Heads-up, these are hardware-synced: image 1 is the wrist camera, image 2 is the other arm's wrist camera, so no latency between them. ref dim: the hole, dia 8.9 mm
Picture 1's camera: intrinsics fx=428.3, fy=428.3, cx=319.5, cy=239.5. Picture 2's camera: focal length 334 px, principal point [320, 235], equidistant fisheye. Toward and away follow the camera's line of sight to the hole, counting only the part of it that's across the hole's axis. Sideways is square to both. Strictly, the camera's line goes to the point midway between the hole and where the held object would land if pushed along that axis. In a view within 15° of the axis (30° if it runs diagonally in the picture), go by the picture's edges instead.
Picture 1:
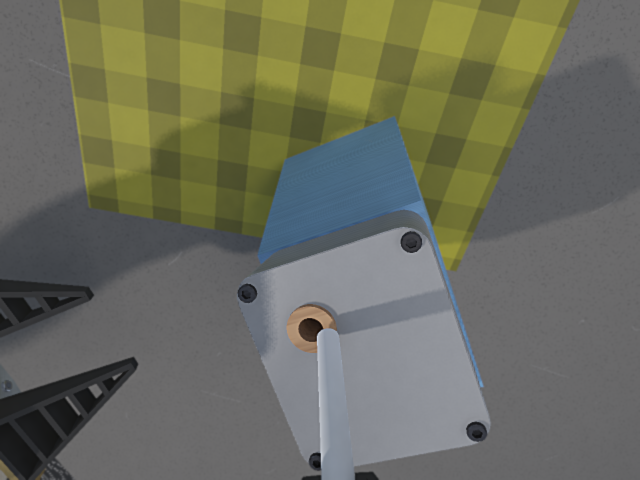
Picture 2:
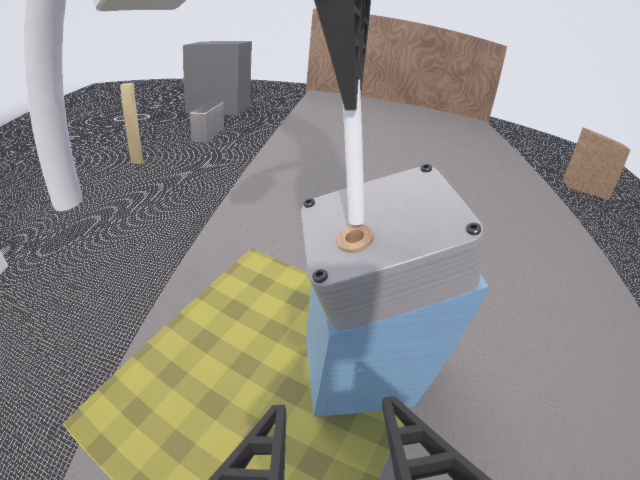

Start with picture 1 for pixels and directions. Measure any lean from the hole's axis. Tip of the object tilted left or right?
Left
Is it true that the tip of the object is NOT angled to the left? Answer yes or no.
no
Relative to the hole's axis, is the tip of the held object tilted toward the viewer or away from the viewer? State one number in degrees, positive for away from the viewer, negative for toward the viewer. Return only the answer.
-4
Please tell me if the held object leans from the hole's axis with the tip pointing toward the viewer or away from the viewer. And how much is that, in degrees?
Toward, 4°
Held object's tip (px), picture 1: [328, 337]
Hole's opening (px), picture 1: [310, 330]
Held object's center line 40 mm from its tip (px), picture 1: [335, 436]
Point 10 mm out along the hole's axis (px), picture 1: [304, 343]
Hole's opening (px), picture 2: [354, 236]
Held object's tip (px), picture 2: [356, 221]
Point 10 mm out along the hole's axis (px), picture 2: [349, 219]
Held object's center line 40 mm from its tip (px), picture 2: [353, 135]
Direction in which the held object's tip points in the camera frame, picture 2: [0.07, 0.87, 0.49]
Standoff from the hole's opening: 3.4 mm
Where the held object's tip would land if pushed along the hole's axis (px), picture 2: [357, 227]
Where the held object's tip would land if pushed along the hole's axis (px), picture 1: [329, 333]
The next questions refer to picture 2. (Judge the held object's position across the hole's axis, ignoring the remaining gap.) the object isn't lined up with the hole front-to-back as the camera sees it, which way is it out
back, away from the camera
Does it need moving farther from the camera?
No.
